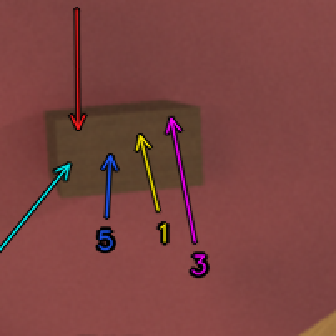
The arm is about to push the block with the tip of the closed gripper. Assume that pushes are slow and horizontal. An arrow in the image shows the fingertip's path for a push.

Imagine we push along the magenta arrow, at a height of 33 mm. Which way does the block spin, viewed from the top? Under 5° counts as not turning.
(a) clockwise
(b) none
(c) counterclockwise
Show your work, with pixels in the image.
The push goes from (194, 242) to (171, 118).
In the image, it goes mostly up.
The center of mass is at (117, 145). Projected to the push's height, it's at (122, 148).
The push's line passes right of the center of mass.
Pushing up, right of the center of mass, turns it counterclockwise.
Answer: c
